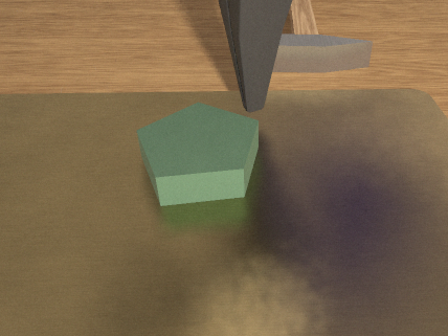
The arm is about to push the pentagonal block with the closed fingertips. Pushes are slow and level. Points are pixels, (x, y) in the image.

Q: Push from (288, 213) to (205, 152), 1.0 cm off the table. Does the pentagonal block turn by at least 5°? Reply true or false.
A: false
